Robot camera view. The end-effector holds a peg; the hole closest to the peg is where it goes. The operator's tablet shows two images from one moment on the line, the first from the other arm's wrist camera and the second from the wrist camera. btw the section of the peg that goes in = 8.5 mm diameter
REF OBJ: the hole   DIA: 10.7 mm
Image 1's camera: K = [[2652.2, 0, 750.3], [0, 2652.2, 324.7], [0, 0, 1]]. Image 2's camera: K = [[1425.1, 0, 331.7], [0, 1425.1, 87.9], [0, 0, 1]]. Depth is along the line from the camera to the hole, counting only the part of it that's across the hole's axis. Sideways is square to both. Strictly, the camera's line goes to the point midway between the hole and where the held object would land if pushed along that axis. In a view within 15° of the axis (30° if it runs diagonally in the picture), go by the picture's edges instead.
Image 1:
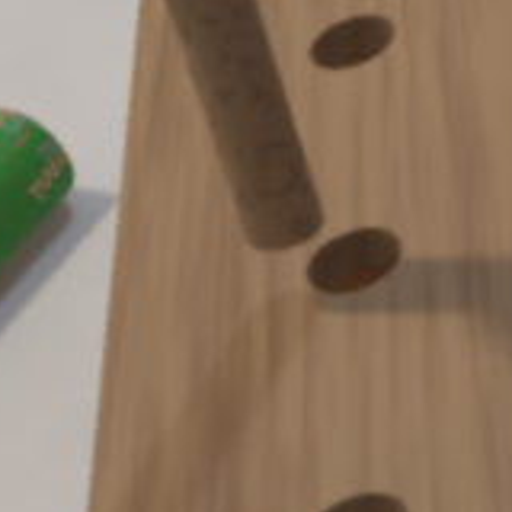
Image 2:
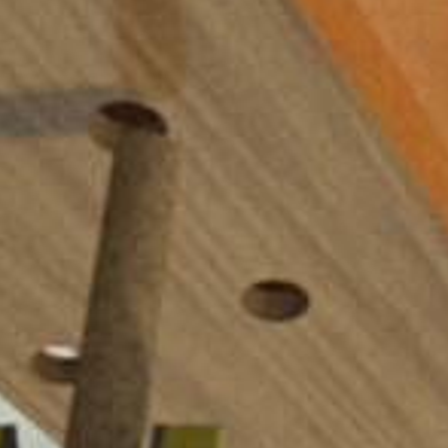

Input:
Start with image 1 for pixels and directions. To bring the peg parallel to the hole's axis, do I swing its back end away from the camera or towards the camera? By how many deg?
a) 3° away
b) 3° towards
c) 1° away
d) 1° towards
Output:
b
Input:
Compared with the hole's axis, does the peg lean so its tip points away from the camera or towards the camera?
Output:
towards
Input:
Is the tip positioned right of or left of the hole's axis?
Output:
left
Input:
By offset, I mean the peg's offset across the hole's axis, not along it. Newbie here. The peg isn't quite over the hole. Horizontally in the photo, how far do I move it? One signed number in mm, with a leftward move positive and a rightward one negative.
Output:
-5 mm
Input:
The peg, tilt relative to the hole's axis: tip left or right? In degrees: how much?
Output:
left, 5°
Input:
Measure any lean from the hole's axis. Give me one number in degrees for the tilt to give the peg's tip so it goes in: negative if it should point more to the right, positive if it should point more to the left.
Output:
-5°
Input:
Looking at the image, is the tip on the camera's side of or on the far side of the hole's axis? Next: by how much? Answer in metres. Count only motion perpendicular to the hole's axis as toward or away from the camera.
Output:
0.000 m
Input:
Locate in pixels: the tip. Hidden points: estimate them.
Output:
(284, 227)
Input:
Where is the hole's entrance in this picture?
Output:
(354, 260)
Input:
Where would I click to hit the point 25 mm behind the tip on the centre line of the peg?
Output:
(217, 21)
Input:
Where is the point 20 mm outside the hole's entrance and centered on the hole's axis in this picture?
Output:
(290, 113)
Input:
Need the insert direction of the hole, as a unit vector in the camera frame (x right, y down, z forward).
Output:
[0.23, 0.73, 0.65]
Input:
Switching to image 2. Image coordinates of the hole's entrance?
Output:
(127, 129)
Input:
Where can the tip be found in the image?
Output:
(147, 152)
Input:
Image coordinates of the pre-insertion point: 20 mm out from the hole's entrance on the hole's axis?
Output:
(110, 247)
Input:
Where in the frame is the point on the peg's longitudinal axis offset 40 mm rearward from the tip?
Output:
(103, 445)
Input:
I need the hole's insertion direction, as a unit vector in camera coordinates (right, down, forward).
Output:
[0.00, -0.70, 0.72]
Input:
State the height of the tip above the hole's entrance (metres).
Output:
0.008 m
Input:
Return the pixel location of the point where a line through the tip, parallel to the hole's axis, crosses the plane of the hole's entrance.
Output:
(153, 109)
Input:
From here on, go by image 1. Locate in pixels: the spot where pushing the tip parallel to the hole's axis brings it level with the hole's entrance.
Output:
(309, 281)
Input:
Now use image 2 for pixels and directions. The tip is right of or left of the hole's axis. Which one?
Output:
right
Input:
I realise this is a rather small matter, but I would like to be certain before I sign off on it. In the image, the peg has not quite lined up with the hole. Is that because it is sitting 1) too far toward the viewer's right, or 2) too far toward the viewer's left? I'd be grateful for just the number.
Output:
1
